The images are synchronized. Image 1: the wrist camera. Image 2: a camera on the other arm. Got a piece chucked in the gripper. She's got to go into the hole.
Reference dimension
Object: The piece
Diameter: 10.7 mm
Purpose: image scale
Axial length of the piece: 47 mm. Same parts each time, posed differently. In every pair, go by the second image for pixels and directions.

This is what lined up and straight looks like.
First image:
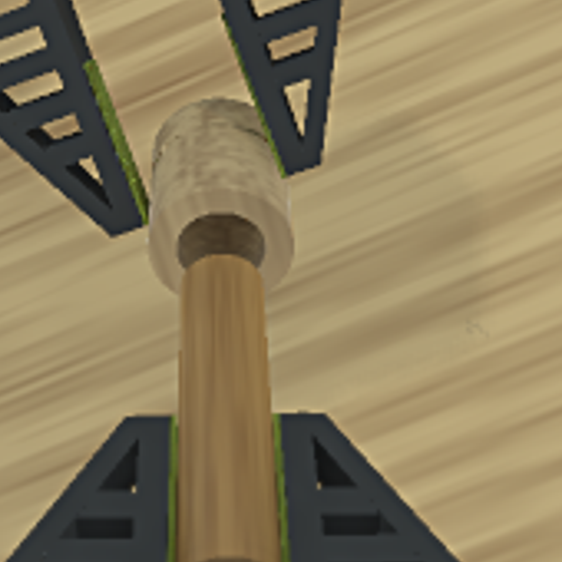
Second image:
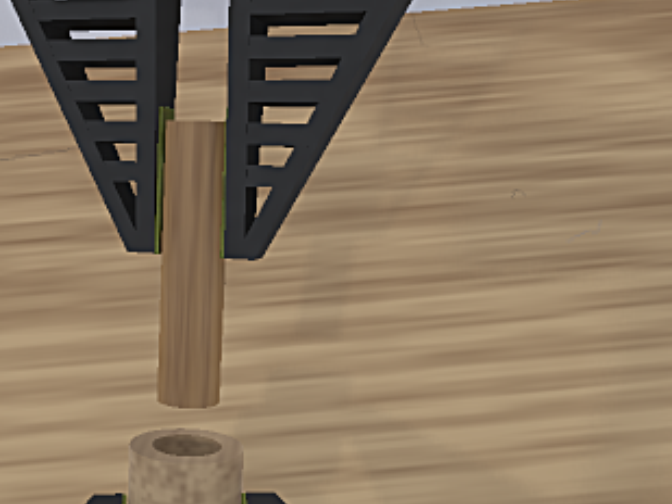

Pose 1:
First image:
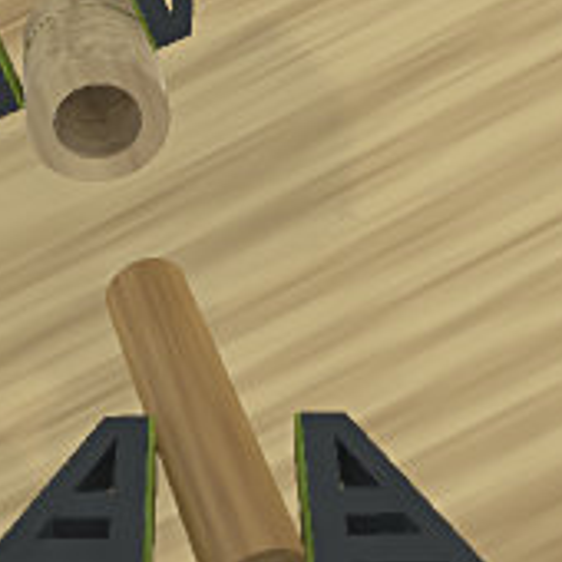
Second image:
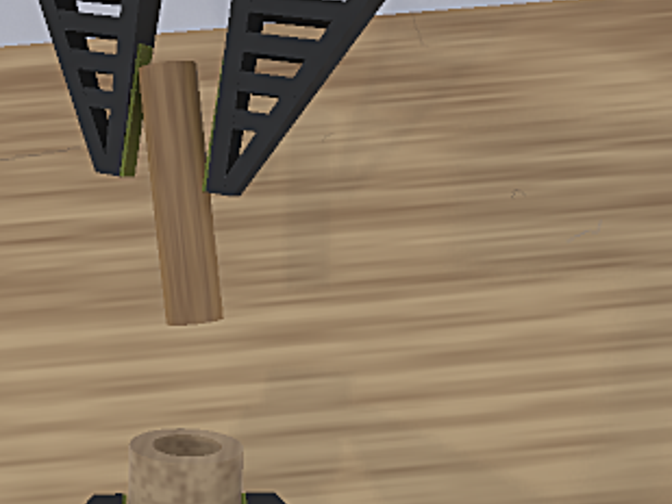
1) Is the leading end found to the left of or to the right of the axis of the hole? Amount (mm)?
0.7 mm right

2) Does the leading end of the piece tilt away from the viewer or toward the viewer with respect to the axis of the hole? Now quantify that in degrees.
3° toward

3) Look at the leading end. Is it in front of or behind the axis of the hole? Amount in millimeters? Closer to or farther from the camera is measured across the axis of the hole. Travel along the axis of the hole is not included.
14.7 mm behind
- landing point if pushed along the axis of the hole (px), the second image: [191, 421]

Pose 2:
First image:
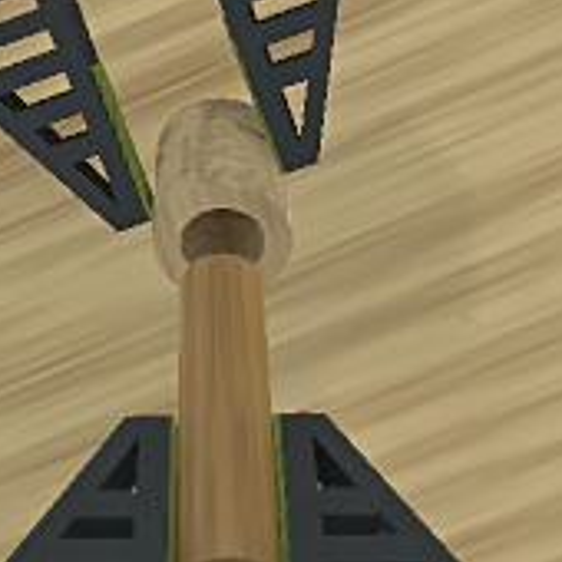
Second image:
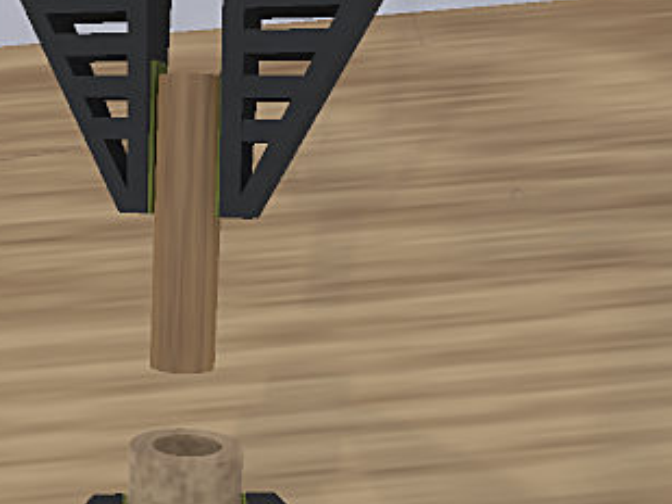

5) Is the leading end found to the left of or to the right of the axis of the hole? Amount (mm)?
1.2 mm left

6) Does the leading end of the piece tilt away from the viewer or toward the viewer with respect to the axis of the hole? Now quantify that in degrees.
0°

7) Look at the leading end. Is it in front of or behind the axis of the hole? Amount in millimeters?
4.3 mm in front
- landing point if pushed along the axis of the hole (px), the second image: [179, 452]

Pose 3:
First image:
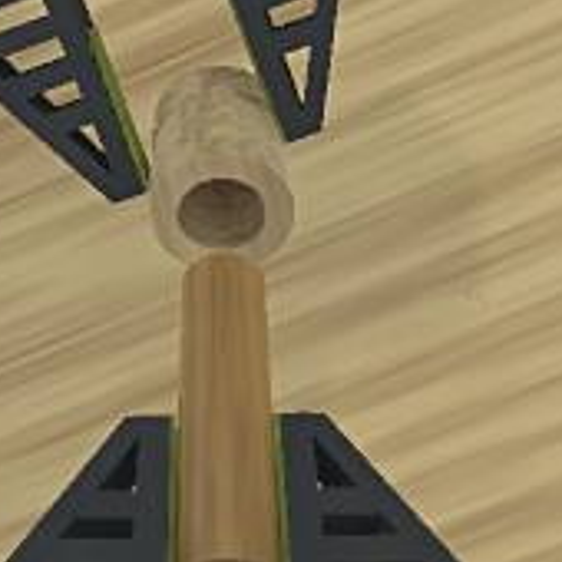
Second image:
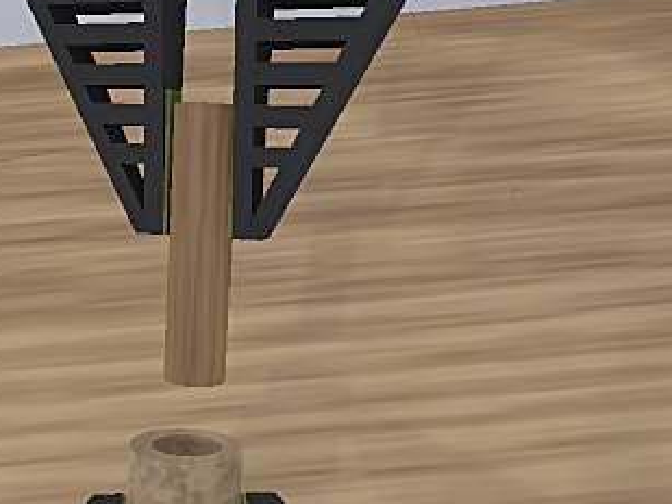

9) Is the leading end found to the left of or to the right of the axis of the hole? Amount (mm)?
0.9 mm right

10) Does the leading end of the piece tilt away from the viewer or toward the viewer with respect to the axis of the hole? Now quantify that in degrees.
0°

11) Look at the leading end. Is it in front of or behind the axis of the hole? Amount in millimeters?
2.9 mm behind
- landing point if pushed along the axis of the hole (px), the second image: [192, 440]

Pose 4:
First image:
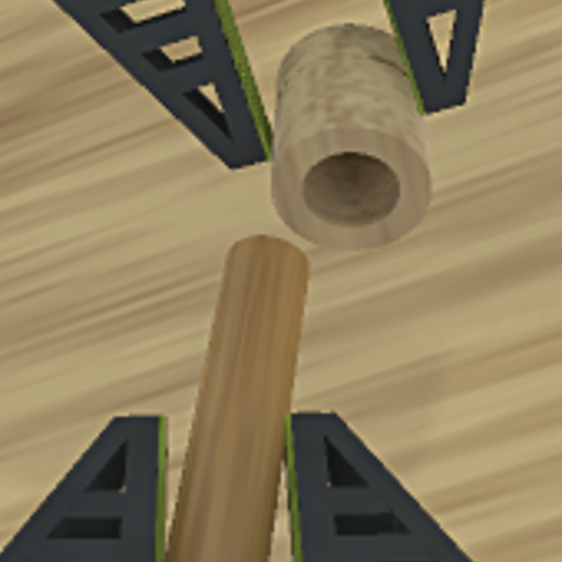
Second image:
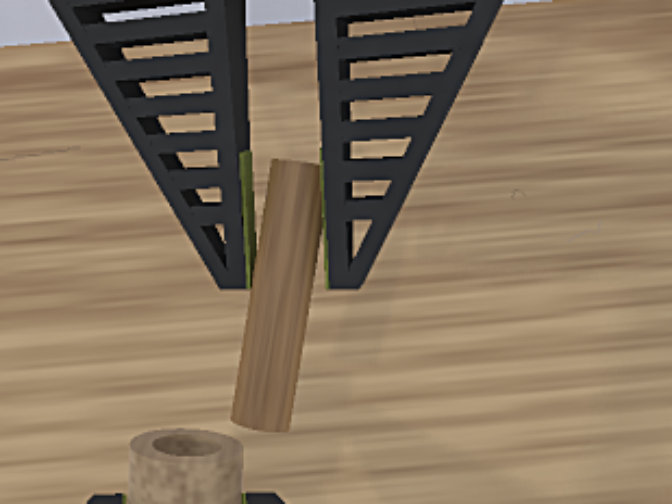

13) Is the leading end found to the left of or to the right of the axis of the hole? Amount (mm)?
12.7 mm right

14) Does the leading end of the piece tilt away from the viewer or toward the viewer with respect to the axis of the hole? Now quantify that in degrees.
3° toward

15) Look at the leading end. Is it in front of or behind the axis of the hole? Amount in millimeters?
7.4 mm behind
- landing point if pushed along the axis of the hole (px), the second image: [259, 436]
